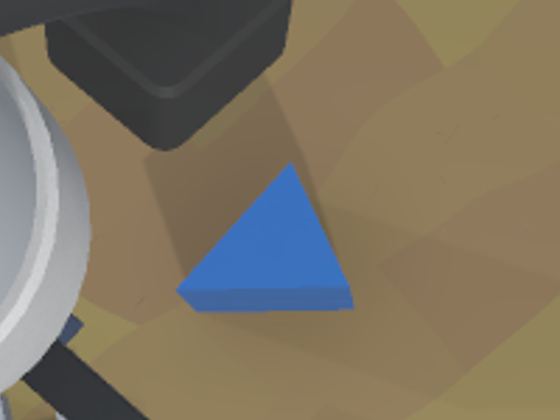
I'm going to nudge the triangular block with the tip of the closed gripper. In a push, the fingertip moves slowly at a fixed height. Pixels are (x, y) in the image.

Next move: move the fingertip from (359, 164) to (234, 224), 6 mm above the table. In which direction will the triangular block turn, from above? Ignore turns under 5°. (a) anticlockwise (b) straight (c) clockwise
a
